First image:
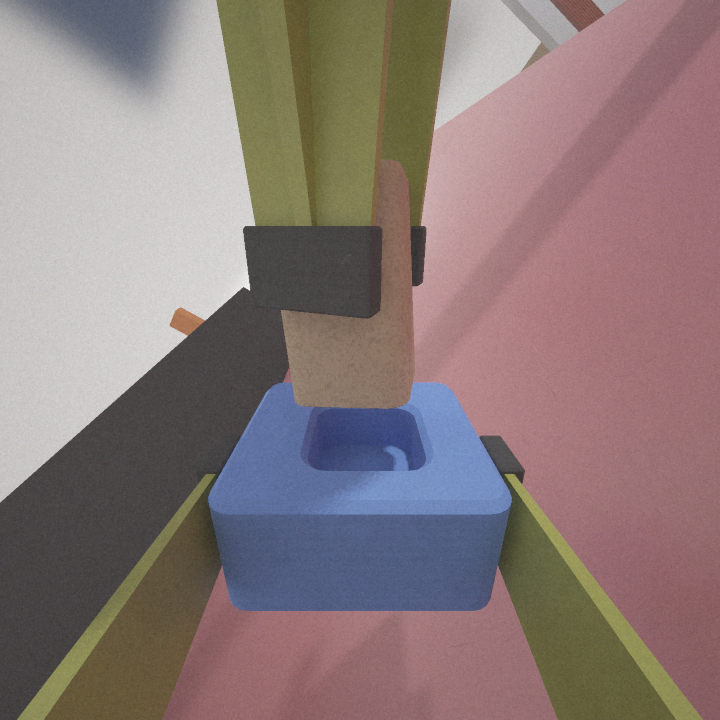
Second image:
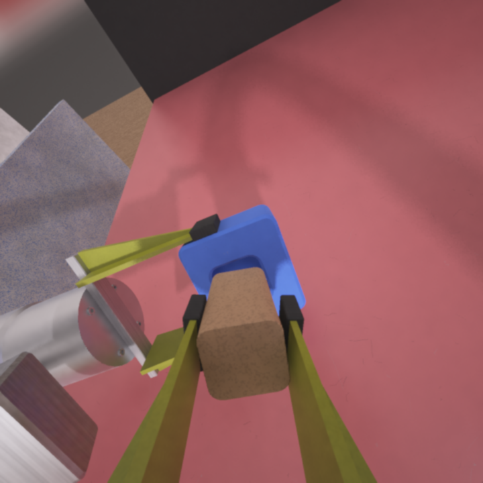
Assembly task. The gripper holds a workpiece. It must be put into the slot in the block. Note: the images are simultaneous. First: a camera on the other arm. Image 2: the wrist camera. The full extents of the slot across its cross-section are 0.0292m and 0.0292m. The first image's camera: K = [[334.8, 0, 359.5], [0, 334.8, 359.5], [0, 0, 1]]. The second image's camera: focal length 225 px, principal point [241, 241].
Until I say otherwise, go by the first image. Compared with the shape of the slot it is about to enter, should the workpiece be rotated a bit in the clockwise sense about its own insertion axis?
No
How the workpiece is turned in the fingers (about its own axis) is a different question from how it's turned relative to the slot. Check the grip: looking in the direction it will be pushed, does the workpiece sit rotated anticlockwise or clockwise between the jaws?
It sits rotated anticlockwise between the jaws.
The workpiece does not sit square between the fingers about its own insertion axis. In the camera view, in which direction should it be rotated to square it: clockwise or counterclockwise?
Clockwise
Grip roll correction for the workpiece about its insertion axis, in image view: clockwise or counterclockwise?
clockwise
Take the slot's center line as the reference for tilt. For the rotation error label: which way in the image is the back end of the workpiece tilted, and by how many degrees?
Left, 5°
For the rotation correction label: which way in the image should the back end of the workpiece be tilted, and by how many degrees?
Right, 5°
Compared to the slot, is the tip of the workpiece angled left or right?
Right.
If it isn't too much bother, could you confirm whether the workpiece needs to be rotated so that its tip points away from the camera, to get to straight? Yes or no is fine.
Yes
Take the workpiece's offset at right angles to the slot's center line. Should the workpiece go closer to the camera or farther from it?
Closer
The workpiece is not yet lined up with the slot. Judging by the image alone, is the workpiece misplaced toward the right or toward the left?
Toward the left
